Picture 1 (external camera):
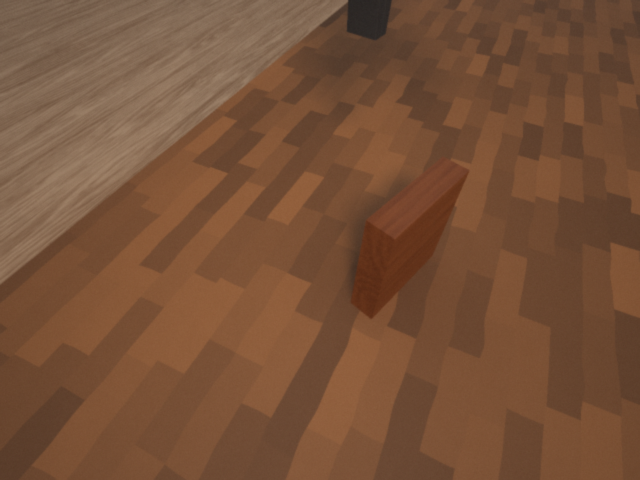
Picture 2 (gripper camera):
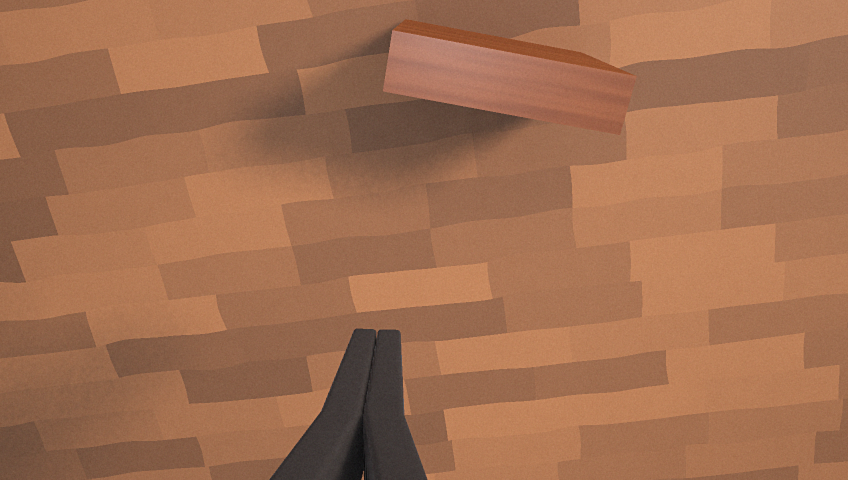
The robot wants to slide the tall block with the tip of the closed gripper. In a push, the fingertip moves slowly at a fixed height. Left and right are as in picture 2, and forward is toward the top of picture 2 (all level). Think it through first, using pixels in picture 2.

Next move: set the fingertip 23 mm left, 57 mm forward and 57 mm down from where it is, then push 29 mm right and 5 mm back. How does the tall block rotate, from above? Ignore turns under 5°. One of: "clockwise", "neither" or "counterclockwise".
Center of mass: [497, 68]
Path: [297, 36] to [413, 58]
The line of the push goes through the center of mass.
That leaves almost no lever to turn it.
Answer: neither
